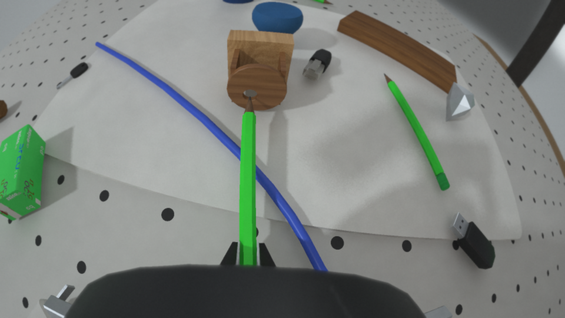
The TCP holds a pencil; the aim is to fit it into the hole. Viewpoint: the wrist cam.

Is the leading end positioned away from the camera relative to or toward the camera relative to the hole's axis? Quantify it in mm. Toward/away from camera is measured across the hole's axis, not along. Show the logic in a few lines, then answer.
Leading end at (250, 96), hole at (250, 95)
Gap along the axis ≈ 1.5 mm
Pushed straight in, it lands at (250, 94)
Its miss has a component of 0.5 px toward the camera
Scale that way ≈ 1.29 px/mm
Offset = 0.5 / 1.29 = 0.4 mm
So: Toward, 0.4 mm

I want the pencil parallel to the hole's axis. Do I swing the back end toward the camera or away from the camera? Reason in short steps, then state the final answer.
Leading end at (250, 96)
50 mm back along its center line: (247, 180)
If it were straight, that would be at (243, 177)
The difference has a component of 3.6 px away from the camera
At about 1.02 px/mm, that's 3.6 / 1.02 = 3.5 mm
Its back end leans asin(3.5 / 50) = 4° that way, so its leading end points toward the camera
So: Toward

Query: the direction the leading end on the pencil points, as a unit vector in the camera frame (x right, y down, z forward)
[-0.05, -0.88, 0.47]

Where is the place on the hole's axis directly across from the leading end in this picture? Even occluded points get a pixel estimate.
(249, 97)
